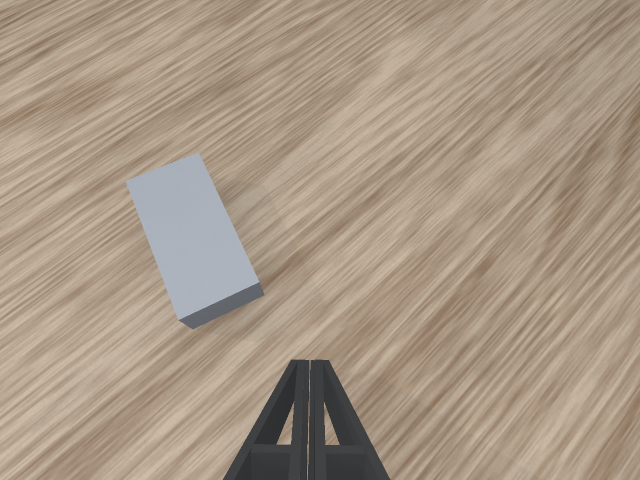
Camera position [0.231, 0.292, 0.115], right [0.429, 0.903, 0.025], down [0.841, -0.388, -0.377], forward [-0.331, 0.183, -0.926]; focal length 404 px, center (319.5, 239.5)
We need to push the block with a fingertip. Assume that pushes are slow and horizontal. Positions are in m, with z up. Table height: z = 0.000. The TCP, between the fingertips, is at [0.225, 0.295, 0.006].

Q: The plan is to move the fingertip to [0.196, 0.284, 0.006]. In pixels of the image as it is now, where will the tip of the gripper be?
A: [229, 290]

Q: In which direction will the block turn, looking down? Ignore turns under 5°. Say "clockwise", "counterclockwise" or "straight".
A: straight
